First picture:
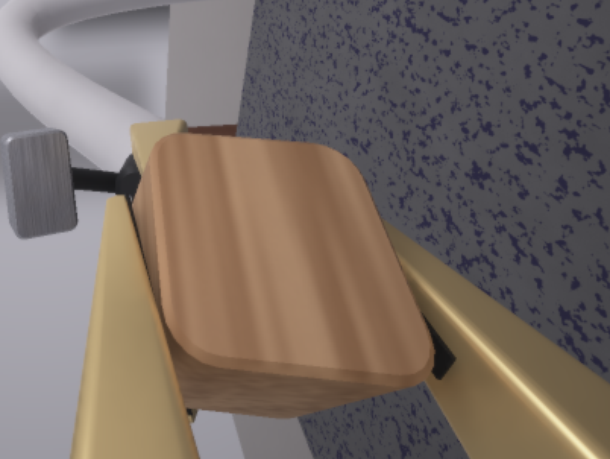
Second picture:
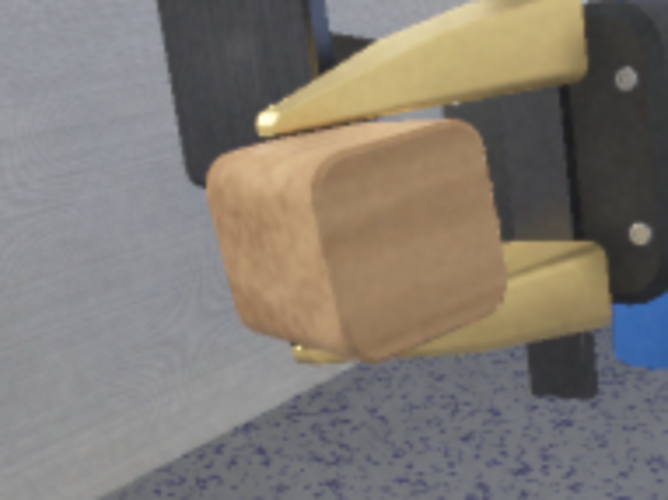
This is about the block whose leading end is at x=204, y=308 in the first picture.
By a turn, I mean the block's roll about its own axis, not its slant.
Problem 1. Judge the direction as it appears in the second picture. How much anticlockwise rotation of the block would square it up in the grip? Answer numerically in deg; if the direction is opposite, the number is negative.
-5

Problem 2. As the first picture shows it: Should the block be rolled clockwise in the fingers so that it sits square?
no

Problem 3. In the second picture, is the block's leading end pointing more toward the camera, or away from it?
toward

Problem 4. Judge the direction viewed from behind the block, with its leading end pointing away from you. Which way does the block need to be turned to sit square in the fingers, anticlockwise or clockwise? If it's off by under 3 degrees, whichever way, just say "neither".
anticlockwise

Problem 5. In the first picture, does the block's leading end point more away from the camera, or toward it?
away
